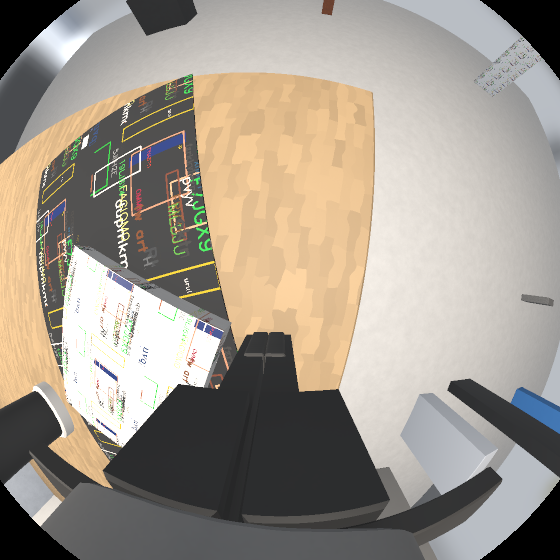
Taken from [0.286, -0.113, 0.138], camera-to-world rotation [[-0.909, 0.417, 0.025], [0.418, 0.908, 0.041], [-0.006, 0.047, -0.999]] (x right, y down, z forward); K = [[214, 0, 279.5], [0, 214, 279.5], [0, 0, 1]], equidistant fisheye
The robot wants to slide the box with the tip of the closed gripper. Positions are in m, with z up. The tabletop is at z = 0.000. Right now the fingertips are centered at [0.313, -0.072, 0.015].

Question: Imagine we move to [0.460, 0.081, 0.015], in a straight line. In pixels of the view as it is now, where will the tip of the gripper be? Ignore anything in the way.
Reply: [210, 501]

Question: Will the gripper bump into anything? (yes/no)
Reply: no
